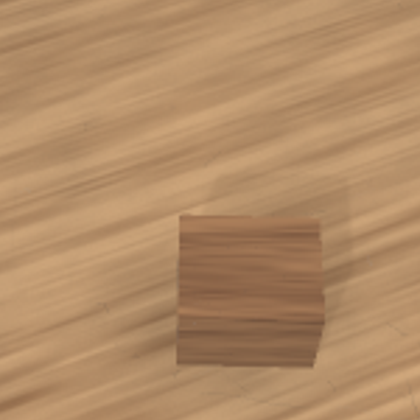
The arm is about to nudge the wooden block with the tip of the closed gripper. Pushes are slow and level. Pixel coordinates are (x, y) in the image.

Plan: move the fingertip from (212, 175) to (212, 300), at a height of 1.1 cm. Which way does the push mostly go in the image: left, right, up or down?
down

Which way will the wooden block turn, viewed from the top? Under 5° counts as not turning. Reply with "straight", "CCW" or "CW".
CCW
